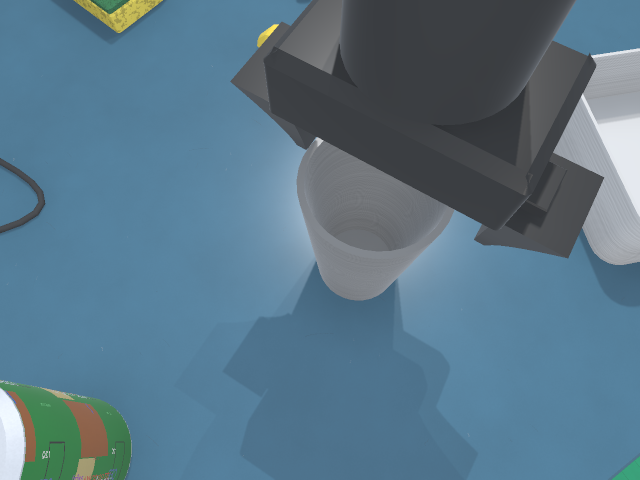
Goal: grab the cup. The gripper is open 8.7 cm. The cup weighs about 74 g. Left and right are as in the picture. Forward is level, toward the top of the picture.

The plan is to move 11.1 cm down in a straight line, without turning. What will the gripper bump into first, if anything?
The cup
